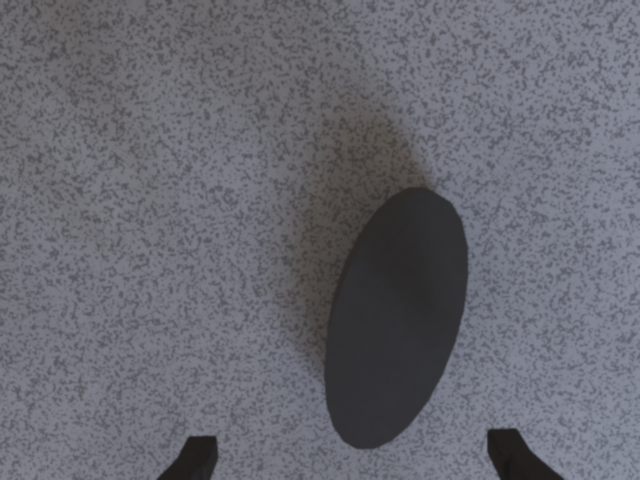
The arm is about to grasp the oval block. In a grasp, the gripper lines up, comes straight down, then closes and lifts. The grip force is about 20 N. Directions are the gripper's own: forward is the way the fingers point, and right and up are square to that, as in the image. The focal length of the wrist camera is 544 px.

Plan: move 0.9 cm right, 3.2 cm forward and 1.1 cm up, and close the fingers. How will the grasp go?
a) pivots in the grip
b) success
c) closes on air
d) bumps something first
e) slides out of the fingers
b

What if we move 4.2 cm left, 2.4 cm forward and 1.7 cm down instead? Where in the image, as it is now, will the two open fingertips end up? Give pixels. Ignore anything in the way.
(109, 457) and (332, 452)

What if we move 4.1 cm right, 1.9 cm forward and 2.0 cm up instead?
(360, 346) and (609, 339)
